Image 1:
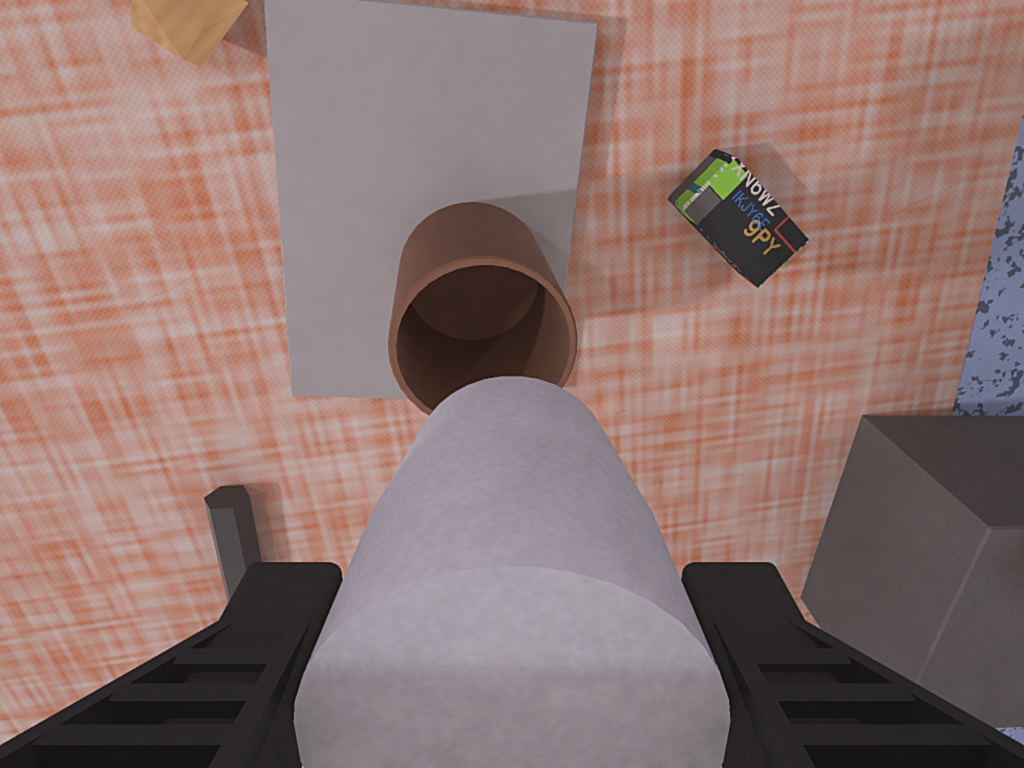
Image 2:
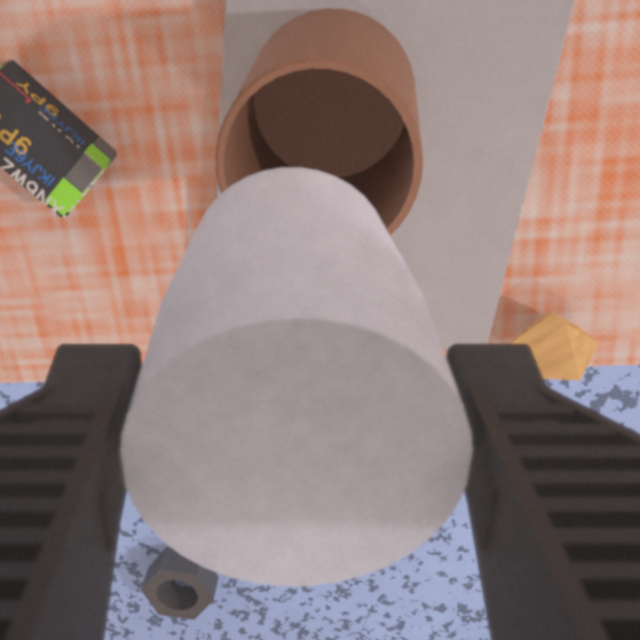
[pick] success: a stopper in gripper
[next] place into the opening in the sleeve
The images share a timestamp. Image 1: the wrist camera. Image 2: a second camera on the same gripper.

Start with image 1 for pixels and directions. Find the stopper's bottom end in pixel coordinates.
(512, 465)
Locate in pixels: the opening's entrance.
(484, 349)
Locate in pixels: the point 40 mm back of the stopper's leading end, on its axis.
(512, 730)
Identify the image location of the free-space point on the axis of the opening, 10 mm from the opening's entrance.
(488, 373)
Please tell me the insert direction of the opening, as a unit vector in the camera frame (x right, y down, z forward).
[-0.10, -0.45, 0.89]
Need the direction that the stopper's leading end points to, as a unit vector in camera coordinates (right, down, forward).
[0.00, -0.40, 0.92]
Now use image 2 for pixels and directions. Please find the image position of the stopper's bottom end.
(290, 262)
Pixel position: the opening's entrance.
(317, 168)
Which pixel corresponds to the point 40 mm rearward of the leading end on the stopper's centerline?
(295, 461)
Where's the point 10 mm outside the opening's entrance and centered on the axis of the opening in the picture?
(313, 189)
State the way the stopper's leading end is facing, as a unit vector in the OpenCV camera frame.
[0.00, -0.62, 0.79]
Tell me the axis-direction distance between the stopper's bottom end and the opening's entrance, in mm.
37.7 mm
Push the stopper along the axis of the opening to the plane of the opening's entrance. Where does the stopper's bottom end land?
(310, 167)
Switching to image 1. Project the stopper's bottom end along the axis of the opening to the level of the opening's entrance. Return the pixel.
(490, 349)
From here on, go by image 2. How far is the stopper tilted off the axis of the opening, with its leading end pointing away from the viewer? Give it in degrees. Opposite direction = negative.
-2.5
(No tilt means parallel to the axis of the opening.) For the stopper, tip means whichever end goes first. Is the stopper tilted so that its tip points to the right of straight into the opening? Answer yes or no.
no
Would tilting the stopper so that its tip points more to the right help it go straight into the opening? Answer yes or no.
yes
